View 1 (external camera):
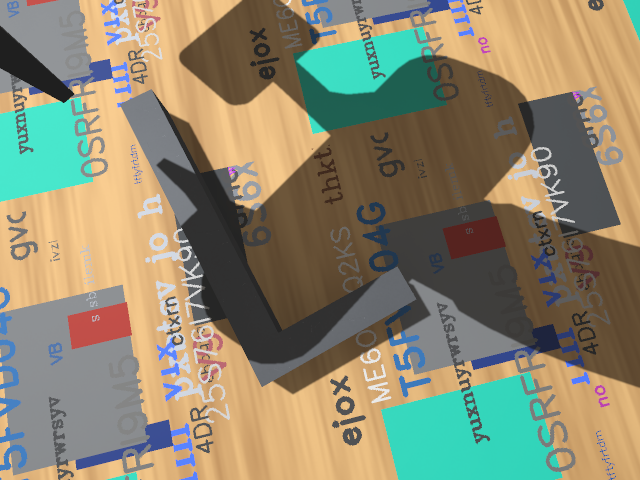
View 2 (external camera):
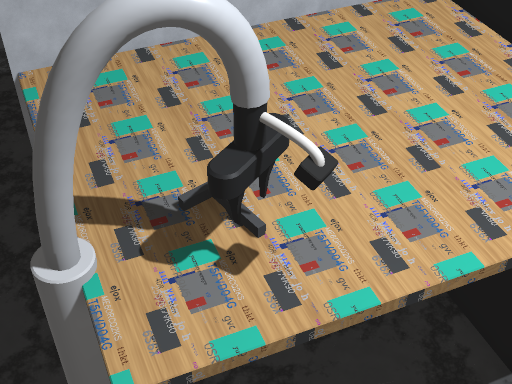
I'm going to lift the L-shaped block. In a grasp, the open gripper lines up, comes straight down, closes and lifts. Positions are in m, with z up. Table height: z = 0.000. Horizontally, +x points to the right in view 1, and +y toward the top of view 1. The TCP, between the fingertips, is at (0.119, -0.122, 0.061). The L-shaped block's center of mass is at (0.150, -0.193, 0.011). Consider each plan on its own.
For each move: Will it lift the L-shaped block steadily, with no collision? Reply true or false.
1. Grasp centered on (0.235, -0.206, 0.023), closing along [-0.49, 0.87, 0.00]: false
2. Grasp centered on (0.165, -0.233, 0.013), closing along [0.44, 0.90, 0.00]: true
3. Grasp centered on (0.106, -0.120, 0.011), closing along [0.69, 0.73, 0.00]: false
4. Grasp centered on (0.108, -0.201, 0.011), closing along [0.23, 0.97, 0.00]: false
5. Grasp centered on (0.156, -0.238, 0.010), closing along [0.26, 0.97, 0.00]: true
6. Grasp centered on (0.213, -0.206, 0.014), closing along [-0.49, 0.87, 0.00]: true
